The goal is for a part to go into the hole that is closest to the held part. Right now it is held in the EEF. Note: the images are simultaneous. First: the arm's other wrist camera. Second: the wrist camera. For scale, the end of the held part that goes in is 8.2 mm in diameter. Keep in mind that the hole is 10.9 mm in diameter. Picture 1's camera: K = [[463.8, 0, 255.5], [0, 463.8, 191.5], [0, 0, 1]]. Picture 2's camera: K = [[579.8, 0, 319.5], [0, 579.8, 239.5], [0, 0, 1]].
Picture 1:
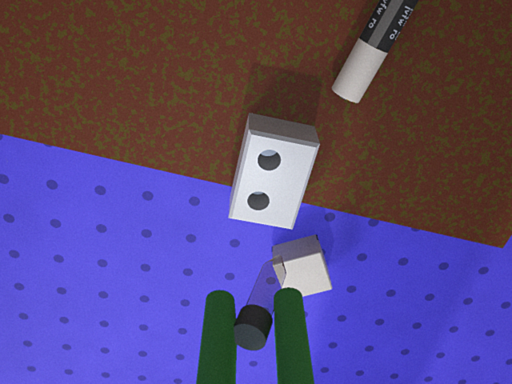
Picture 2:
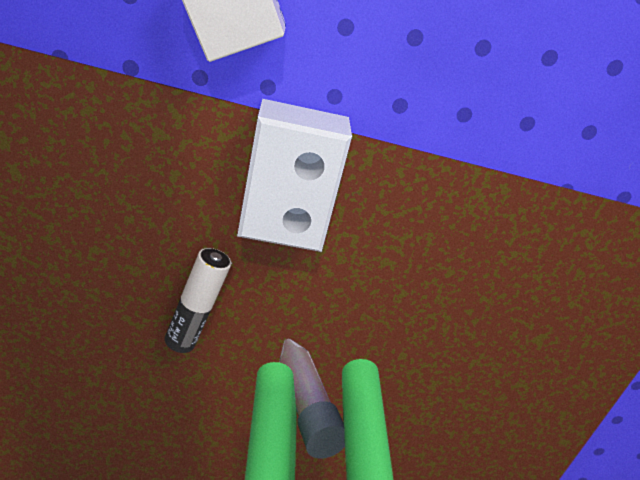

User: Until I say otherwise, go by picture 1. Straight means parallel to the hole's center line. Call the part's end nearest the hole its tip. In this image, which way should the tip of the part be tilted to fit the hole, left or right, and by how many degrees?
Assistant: Left, 17 degrees
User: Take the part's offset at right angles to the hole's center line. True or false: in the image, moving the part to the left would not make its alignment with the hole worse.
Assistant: True
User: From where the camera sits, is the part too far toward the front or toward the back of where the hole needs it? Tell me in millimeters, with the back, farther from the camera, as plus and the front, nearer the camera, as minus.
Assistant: +1.0 mm
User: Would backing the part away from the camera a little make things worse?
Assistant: Yes
